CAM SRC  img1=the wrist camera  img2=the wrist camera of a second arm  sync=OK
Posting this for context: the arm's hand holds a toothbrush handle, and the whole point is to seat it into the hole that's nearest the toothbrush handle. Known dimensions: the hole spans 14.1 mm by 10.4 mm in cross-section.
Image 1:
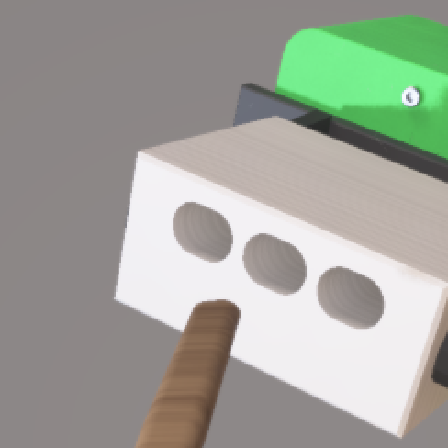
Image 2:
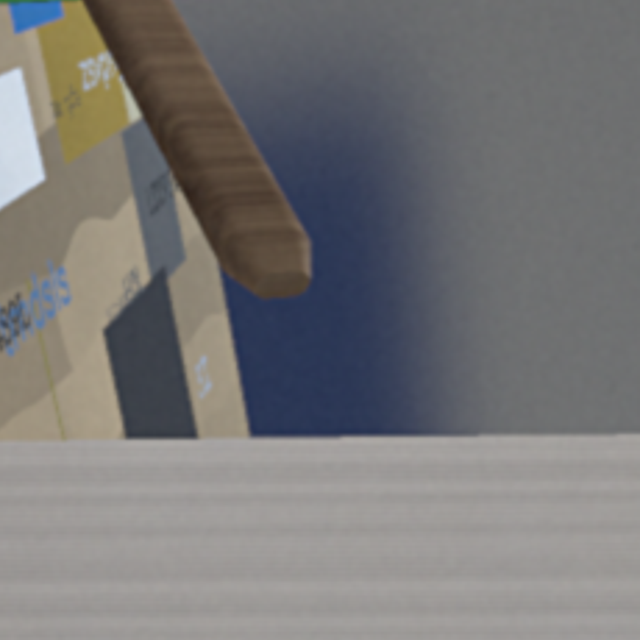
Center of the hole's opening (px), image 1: (274, 264)
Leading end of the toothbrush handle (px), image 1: (218, 307)
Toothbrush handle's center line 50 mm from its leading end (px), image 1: (180, 415)
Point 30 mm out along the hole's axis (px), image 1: (184, 305)
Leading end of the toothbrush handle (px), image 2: (282, 284)
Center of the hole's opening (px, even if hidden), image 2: (313, 532)
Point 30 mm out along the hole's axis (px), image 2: (349, 279)
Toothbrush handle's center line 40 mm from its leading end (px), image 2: (132, 10)
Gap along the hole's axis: 0.0277 m
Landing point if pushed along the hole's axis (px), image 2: (238, 520)
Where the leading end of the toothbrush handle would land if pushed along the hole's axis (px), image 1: (299, 268)

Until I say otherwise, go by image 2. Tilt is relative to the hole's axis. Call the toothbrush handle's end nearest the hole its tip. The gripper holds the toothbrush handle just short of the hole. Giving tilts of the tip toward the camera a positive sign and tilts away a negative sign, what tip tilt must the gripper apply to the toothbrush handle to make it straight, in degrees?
+2°

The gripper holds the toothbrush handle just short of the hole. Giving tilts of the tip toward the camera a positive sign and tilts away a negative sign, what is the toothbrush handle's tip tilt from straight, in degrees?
-2°

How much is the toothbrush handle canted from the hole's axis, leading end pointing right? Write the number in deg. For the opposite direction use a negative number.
27

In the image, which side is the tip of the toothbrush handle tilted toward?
Right

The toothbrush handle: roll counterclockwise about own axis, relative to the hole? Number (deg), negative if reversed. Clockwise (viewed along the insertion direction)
17

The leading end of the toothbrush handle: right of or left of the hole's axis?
Left

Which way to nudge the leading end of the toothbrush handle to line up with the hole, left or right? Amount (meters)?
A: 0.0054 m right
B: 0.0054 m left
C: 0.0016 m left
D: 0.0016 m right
A

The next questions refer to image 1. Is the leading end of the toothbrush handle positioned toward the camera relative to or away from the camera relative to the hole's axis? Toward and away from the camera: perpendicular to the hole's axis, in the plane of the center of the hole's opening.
Toward

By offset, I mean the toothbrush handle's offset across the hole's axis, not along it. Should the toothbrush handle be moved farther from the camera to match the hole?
Yes
